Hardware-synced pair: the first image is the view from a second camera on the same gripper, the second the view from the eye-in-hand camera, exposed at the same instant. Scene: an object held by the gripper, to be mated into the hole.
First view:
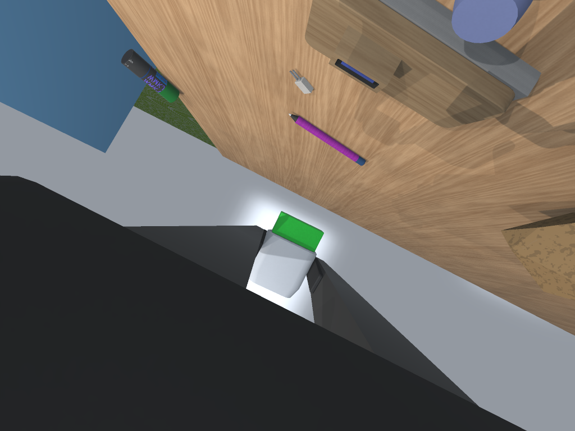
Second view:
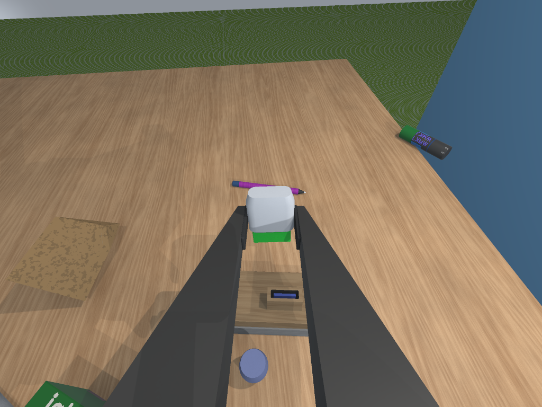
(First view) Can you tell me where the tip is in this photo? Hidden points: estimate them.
(302, 221)
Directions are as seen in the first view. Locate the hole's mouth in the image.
(356, 74)
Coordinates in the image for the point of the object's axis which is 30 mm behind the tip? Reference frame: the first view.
(275, 275)
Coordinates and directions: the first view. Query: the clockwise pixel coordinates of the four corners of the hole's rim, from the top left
(337, 58), (379, 84), (373, 89), (334, 64)
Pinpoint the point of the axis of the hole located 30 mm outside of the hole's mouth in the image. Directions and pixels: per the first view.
(326, 129)
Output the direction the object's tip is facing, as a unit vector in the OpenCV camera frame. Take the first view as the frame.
[0.44, -0.89, -0.08]
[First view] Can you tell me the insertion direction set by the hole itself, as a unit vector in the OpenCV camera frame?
[0.48, -0.87, -0.13]
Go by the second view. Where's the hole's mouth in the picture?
(284, 294)
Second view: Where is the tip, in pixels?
(272, 237)
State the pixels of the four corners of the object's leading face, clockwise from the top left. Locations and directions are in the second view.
(254, 234), (290, 233), (290, 241), (253, 242)
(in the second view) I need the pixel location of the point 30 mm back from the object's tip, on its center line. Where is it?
(270, 200)
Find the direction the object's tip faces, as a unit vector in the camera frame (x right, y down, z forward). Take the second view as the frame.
[0.04, 0.77, 0.64]
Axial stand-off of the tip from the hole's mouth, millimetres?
75.4 mm
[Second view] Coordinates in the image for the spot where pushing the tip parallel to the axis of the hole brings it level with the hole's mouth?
(271, 305)
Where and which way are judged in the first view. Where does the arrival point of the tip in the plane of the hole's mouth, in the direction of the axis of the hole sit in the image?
(383, 78)
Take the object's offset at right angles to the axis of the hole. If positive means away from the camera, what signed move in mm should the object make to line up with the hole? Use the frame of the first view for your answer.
+9.6 mm
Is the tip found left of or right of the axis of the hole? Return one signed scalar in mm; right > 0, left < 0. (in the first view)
+11.8
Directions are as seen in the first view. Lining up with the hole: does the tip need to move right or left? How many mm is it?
Left, 11.8 mm
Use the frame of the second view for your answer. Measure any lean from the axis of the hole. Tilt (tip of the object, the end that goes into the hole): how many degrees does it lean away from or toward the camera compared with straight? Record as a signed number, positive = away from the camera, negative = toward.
3°
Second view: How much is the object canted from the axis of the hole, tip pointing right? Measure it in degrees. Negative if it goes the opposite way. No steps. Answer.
+2
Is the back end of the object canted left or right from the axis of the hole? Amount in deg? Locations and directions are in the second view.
Left, 2 degrees
